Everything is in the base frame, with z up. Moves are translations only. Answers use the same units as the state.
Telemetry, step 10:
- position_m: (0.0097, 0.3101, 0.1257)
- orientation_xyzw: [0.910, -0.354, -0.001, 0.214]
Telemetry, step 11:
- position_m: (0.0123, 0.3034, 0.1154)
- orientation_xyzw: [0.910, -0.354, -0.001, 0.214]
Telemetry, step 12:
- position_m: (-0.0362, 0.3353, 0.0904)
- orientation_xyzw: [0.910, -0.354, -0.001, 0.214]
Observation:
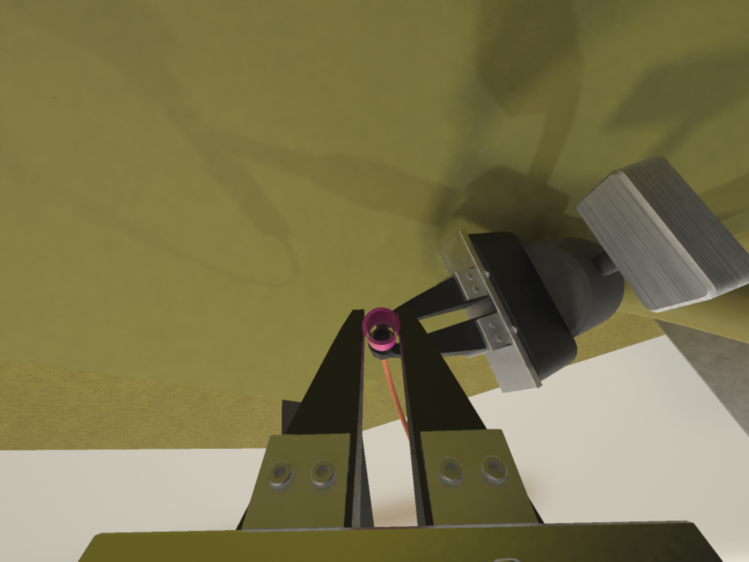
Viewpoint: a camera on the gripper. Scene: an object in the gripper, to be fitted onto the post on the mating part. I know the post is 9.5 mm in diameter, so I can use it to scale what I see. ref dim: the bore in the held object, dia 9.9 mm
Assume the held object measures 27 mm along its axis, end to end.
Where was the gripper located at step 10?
(0.0097, 0.3101, 0.1257)
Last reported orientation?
[0.910, -0.354, -0.001, 0.214]
